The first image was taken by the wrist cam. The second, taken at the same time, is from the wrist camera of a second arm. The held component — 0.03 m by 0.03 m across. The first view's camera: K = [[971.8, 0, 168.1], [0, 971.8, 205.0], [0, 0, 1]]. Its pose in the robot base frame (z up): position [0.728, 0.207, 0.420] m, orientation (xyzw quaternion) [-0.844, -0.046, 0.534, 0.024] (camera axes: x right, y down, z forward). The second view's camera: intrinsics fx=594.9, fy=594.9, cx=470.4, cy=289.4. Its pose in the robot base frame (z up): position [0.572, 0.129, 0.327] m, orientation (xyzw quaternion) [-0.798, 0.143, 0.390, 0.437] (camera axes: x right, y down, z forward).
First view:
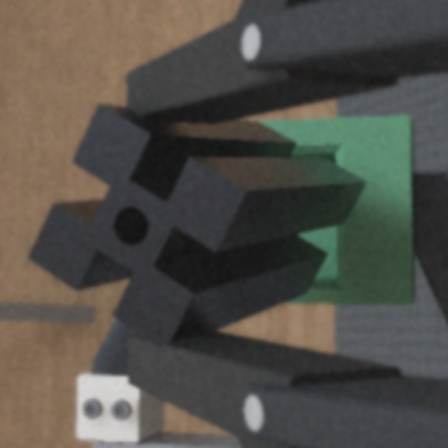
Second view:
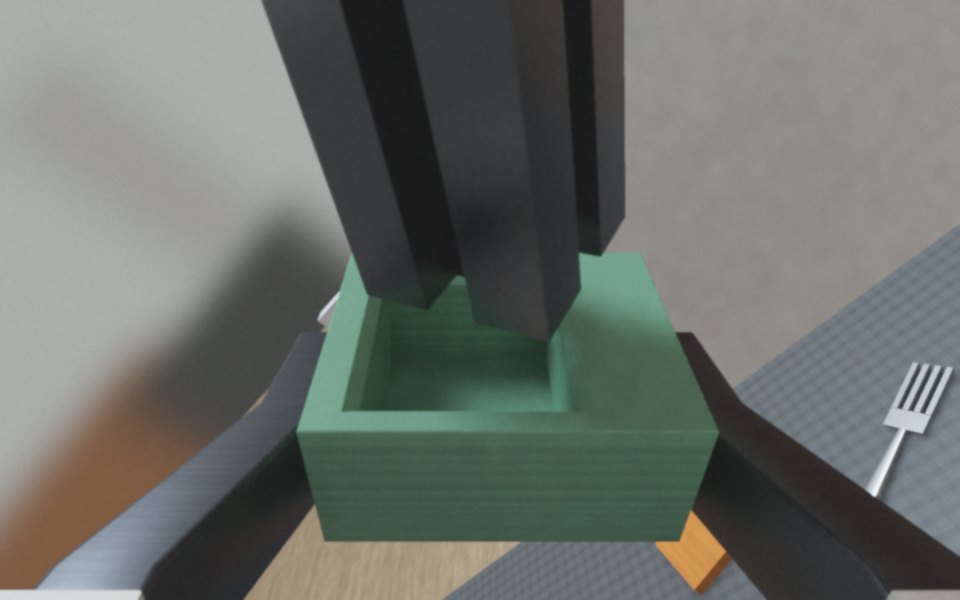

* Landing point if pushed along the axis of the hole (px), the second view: (497, 321)
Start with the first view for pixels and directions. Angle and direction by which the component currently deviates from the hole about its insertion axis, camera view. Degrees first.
30° clockwise
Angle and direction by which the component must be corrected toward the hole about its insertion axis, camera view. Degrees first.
30° counterclockwise
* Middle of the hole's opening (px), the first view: (271, 217)
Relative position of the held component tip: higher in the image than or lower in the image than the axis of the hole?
Higher
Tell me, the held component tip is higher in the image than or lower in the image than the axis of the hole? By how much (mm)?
2.4 mm higher
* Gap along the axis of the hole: 13.2 mm
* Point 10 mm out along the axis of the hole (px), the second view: (468, 280)
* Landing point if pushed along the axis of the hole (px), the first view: (290, 207)
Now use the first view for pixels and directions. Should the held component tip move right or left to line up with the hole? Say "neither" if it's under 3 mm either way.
Left
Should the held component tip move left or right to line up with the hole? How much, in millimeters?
4.8 mm left
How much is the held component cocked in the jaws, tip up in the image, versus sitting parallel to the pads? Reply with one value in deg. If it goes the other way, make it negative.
+3
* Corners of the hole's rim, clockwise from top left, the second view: (383, 276), (554, 276), (579, 401), (357, 401)
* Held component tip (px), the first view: (282, 206)
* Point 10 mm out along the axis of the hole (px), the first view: (264, 217)
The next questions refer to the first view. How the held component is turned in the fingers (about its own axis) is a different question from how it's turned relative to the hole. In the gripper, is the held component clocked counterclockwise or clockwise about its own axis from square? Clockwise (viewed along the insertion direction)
Clockwise
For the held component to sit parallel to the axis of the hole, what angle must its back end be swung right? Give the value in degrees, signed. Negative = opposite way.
+10
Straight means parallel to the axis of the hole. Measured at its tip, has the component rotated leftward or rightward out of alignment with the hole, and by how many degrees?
Rightward, 10°
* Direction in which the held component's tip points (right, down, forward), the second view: [0.17, 0.77, 0.62]
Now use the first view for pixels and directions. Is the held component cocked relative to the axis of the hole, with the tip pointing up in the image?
Yes
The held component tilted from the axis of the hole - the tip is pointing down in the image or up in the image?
Up
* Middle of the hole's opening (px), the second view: (468, 330)
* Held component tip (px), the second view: (499, 255)
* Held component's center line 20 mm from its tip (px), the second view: (479, 135)
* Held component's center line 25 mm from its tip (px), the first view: (244, 211)
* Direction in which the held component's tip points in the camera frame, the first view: [0.43, -0.04, 0.90]
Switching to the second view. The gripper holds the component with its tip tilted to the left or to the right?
The tip is tilted to the right.
